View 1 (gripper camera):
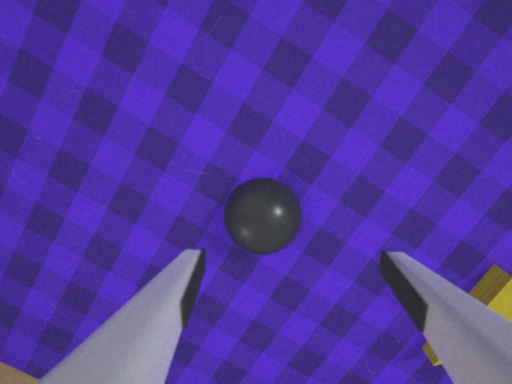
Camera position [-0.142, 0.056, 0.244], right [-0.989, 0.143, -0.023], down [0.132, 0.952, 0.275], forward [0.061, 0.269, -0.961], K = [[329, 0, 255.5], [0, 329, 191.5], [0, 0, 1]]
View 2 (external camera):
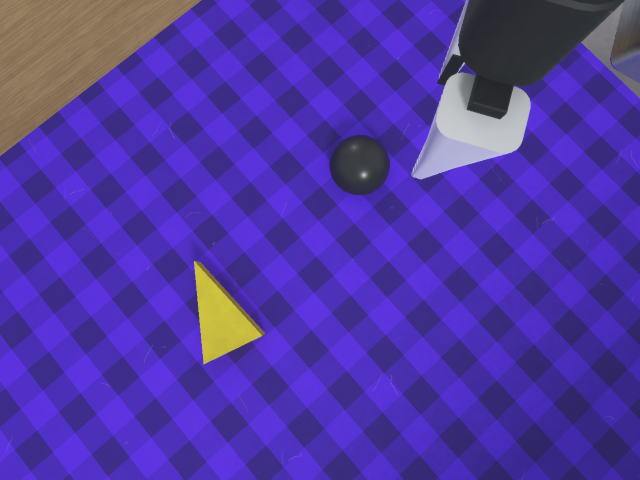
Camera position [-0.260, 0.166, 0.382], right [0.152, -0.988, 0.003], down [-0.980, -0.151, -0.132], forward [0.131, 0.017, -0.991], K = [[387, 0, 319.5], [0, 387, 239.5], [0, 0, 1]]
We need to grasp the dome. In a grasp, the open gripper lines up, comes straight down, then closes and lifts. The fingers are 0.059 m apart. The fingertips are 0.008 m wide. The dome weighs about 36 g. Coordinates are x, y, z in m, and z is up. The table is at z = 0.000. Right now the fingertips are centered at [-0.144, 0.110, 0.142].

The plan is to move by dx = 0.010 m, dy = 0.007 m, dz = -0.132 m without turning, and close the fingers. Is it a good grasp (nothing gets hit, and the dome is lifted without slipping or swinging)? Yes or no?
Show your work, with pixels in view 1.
Open fingertips: [224, 184] and [305, 184]
Their height above the table: 0.011 m
Way in: clear.
The fingers overlap it by 0.008 m from their tips.
They only catch its edge, so the first finger pushes it aside.
Answer: No
